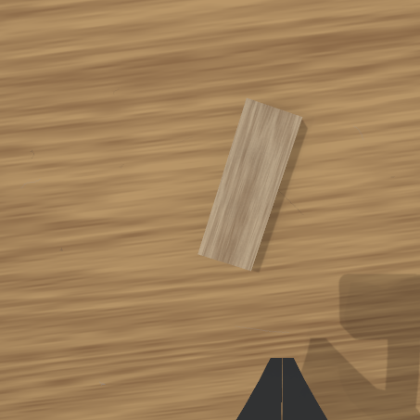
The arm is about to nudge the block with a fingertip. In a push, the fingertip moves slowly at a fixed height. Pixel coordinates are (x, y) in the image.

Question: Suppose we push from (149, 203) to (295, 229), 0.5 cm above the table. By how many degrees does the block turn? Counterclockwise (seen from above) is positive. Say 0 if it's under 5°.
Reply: 62

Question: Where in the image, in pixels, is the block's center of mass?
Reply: (249, 185)

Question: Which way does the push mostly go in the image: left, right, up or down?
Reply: right
